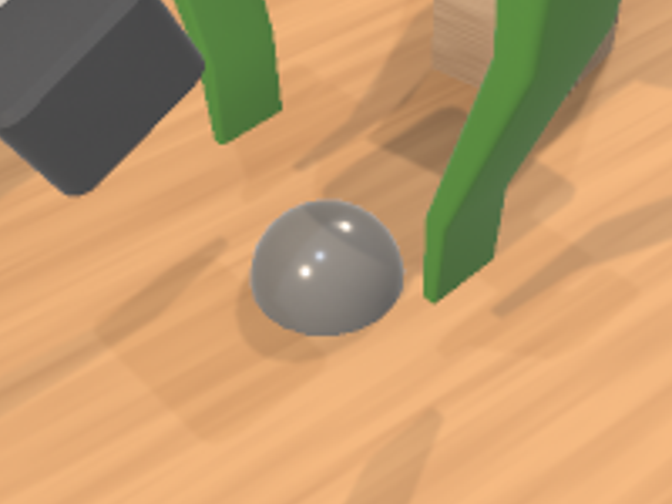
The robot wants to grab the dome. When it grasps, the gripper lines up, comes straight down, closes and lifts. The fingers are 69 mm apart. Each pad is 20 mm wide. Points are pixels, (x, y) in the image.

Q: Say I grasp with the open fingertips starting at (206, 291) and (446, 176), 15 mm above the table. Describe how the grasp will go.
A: It slips out of the fingers as they lift.
